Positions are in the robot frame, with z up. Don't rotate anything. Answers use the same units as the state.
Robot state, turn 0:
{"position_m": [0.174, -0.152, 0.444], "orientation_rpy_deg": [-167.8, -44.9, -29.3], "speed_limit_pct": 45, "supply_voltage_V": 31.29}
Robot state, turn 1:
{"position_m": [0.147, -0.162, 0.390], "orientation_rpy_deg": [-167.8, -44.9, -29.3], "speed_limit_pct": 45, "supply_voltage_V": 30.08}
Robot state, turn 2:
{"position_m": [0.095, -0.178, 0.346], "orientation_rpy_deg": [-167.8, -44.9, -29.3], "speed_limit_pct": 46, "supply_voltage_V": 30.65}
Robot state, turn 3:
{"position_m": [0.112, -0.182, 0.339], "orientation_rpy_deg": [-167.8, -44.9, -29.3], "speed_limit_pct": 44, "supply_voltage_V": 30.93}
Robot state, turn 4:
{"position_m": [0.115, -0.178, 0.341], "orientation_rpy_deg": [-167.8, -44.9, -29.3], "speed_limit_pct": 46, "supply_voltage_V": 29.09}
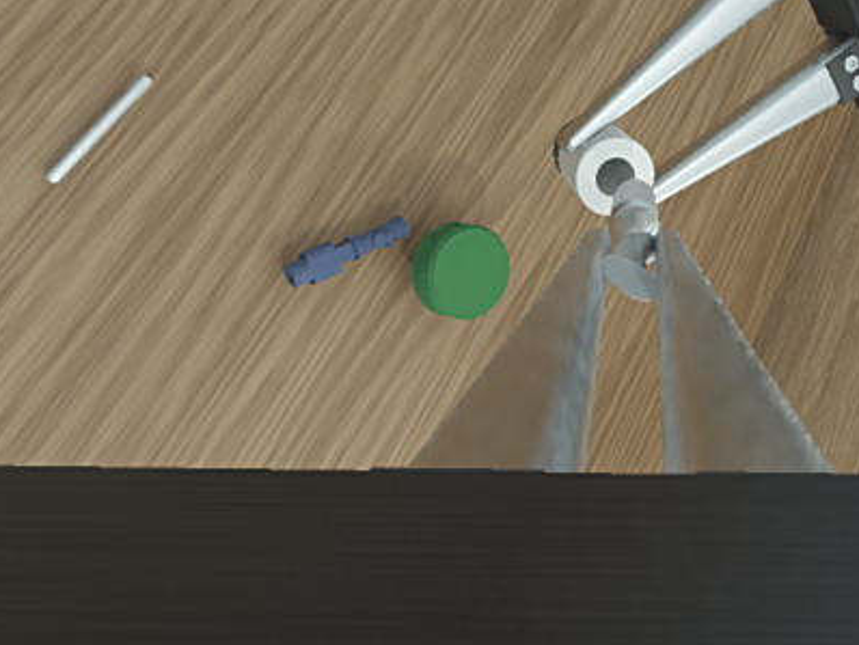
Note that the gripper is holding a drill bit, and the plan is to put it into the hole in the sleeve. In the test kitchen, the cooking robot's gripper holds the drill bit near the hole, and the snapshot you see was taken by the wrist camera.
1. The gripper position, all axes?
[0.115, -0.178, 0.341]

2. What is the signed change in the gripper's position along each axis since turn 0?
[-0.059, -0.026, -0.103]
